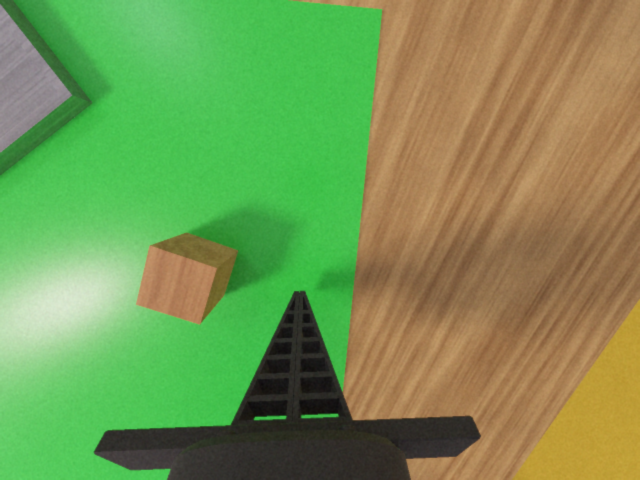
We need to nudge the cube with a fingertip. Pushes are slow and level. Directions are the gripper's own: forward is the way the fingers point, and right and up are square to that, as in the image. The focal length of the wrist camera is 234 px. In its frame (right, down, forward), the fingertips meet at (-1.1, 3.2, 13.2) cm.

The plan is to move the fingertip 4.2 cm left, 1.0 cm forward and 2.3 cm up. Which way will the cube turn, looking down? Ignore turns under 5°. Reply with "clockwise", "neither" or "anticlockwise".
anticlockwise
